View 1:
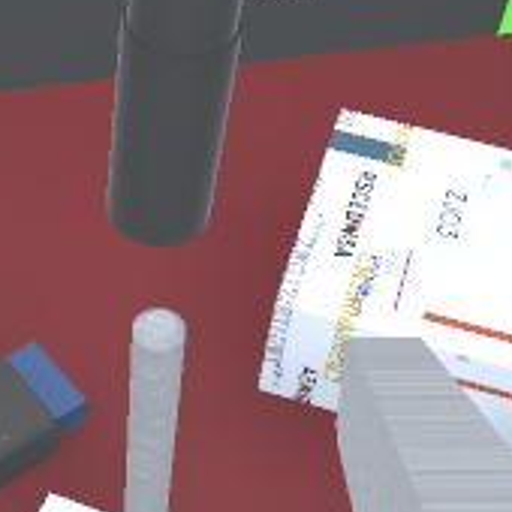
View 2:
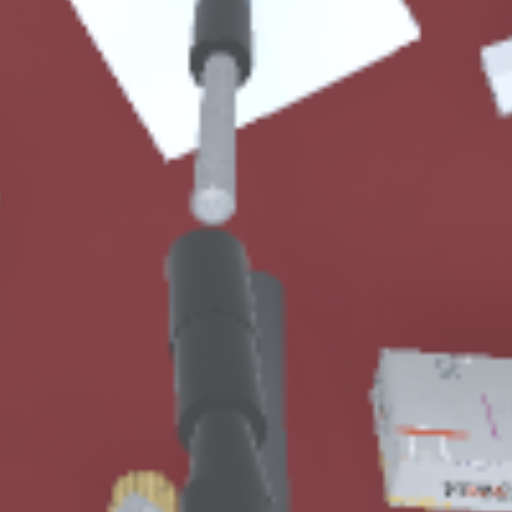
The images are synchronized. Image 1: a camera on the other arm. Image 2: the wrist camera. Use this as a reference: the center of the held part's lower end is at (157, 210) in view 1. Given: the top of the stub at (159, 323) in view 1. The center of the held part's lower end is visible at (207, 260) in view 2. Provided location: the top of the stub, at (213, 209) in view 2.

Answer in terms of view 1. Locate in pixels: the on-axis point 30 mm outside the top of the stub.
(172, 145)

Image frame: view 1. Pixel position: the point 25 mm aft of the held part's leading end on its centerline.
(182, 18)

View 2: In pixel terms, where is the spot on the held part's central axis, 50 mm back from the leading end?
(224, 455)

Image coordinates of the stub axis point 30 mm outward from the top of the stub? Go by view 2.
(208, 300)

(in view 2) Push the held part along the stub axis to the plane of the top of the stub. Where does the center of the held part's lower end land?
(210, 203)

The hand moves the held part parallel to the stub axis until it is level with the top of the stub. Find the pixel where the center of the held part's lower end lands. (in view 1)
(150, 319)

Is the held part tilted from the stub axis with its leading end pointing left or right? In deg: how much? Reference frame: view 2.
Left, 4 degrees
